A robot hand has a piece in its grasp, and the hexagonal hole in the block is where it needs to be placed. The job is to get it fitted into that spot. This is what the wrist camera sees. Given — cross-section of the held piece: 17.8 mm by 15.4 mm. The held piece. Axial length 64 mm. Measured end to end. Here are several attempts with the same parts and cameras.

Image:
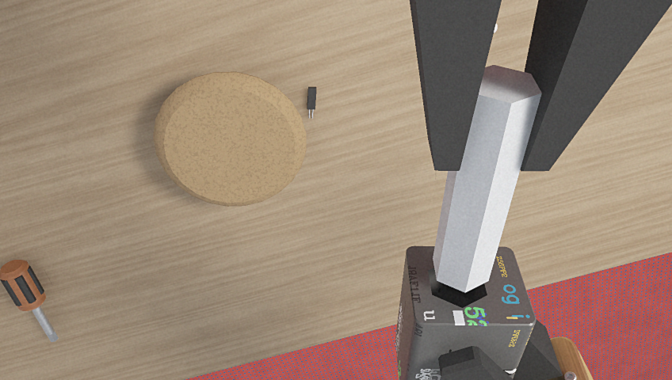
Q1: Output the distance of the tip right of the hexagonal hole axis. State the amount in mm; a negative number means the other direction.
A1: 0

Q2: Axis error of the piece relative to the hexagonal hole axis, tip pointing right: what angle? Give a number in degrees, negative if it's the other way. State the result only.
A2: 0

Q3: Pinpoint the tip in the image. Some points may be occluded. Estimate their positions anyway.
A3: (460, 269)

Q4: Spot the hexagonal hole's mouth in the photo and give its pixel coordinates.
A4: (457, 282)

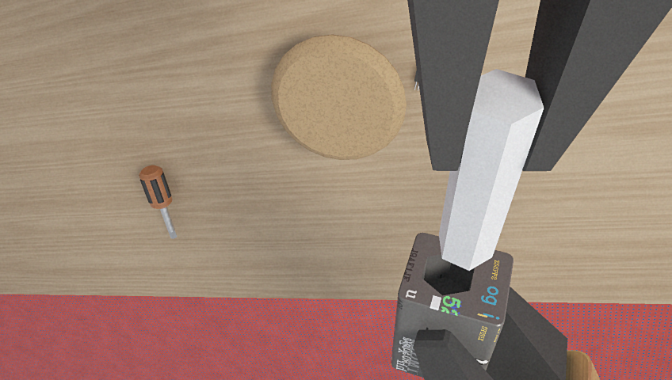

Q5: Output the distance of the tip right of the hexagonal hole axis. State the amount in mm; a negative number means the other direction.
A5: 3

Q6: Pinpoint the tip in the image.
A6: (464, 245)

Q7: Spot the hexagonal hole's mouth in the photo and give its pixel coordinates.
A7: (448, 273)

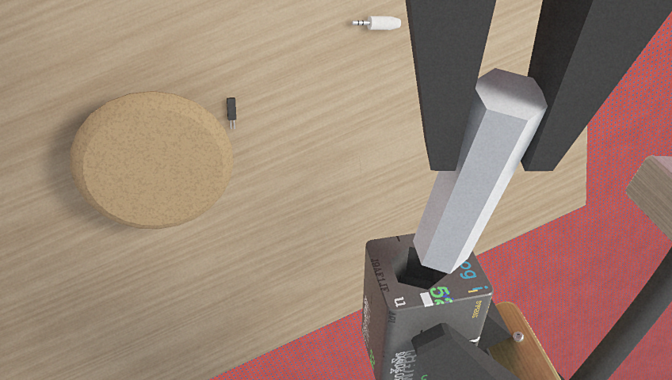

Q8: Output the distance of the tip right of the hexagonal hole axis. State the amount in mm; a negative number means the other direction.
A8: 6

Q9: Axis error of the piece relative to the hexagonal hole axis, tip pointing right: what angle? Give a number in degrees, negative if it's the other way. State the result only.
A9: -8

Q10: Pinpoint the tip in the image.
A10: (440, 249)

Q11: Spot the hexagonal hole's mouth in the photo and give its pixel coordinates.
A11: (418, 267)

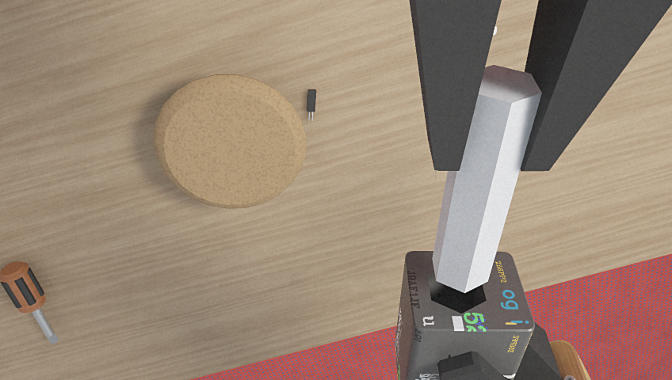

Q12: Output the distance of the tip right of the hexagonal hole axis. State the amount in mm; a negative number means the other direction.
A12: 0

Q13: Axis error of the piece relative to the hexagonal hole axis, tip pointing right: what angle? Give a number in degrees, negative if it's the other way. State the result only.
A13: 0

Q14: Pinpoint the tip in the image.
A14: (459, 269)

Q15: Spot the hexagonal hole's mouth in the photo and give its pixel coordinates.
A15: (456, 287)

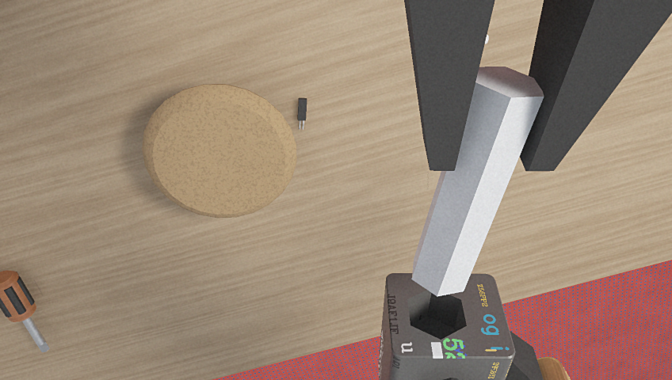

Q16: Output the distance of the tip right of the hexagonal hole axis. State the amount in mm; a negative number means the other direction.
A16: -2

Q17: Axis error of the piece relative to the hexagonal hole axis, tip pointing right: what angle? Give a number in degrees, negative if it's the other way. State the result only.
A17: -7

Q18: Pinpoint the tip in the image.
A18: (437, 274)

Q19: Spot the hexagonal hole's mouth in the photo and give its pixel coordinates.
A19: (436, 312)
